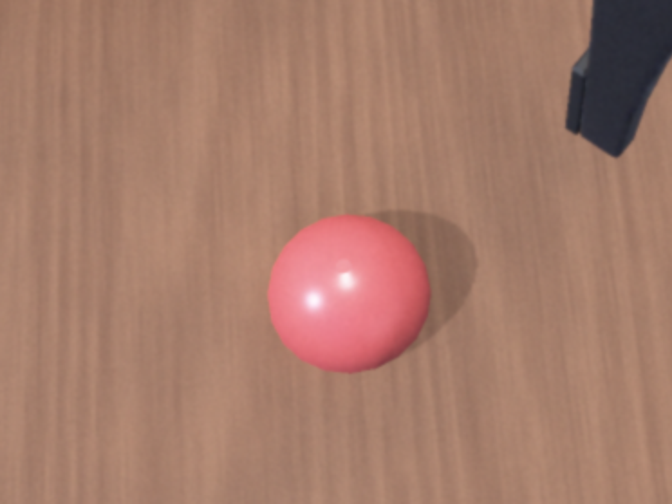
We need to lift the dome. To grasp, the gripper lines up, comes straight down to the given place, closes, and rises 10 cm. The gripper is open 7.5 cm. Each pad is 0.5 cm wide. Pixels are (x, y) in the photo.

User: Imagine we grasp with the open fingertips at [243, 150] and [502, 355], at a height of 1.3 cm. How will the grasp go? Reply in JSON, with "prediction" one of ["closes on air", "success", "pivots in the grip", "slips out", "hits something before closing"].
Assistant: {"prediction": "slips out"}
